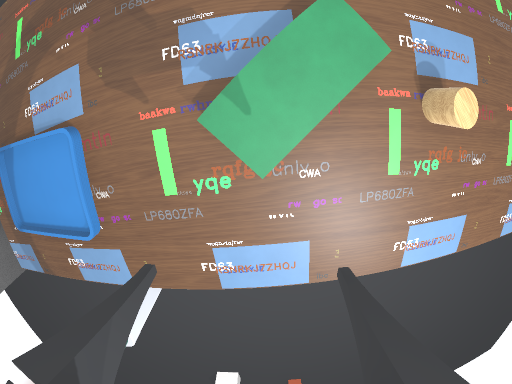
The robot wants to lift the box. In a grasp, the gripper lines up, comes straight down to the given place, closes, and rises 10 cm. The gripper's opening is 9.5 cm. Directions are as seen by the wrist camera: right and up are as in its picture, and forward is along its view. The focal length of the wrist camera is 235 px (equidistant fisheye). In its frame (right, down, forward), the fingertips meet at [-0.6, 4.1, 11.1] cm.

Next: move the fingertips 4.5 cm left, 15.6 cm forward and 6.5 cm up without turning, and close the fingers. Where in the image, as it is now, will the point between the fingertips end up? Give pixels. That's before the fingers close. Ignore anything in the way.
[211, 170]

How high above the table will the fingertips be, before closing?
1.9 cm

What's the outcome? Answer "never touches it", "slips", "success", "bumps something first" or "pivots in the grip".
bumps something first

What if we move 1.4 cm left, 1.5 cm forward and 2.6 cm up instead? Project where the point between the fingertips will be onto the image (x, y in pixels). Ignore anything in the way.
[219, 219]

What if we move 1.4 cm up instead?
[243, 247]

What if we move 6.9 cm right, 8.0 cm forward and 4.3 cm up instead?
[330, 189]

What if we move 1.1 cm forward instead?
[245, 266]

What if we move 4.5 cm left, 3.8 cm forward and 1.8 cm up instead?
[178, 225]

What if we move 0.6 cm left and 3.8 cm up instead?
[231, 197]

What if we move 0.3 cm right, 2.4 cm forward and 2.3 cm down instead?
[250, 293]
